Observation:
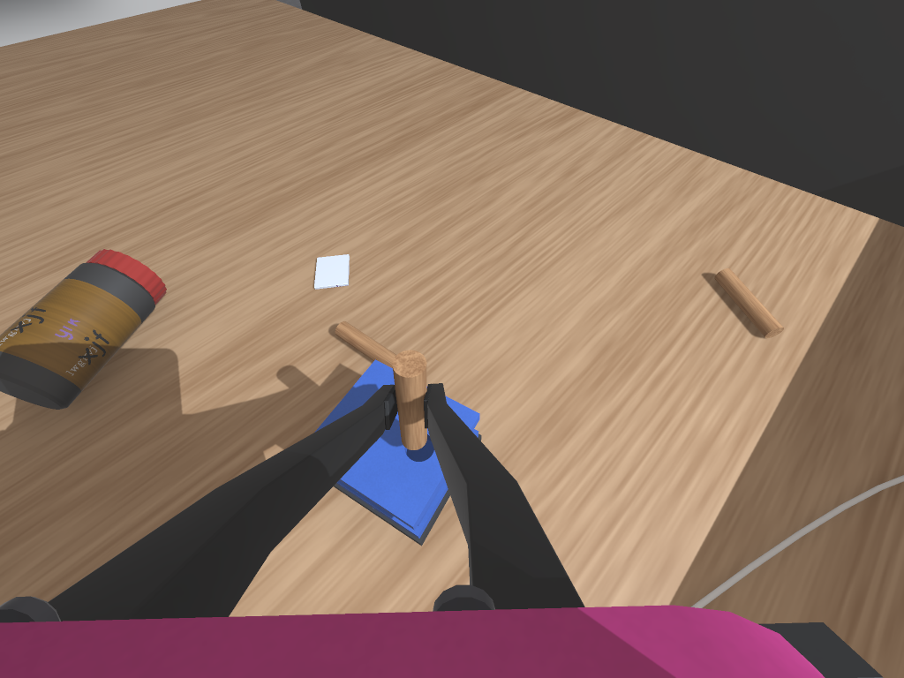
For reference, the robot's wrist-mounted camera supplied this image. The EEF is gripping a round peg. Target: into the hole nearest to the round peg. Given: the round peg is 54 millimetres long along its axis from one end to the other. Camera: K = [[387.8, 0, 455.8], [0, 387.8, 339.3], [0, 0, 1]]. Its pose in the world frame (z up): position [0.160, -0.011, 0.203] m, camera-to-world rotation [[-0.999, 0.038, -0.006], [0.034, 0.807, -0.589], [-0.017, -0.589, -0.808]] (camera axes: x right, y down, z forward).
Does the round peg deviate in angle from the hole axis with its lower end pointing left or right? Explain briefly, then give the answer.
Lower end at x=414, y=438
50 mm back along its center line: x=409, y=369
If it were straight, that would be at x=397, y=378
The difference has a component of 13.9 px right
At about 3.12 px/mm, that's 13.9 / 3.12 = 4.5 mm
Its rear end leans asin(4.5 / 50) = 5° that way, so its lower end points left
Answer: left
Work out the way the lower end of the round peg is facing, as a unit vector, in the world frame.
[0.07, 0.06, -1.00]
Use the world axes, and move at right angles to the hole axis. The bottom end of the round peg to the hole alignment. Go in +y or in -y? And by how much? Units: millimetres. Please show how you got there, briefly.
Move right ≈ 1.4 mm, along [-0.96, -0.27, 0.00]
Move away from the camera ≈ -0.4 mm, along [0.27, -0.96, 0.00]
y: 1.4 × -0.27 + -0.4 × -0.96 = 0.0 mm
Answer: 0.0 mm
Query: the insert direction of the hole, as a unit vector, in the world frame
[0.00, 0.00, -1.00]
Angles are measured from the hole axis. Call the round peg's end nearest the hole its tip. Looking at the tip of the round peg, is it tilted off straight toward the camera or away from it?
Toward
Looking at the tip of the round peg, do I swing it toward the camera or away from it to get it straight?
Away
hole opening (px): x=419, y=446
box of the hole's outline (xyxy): [404, 432, 434, 461]
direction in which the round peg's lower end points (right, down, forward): [-0.06, 0.64, 0.77]
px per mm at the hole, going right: 2.3
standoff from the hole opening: 10.2 mm
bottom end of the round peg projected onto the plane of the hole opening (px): x=416, y=446
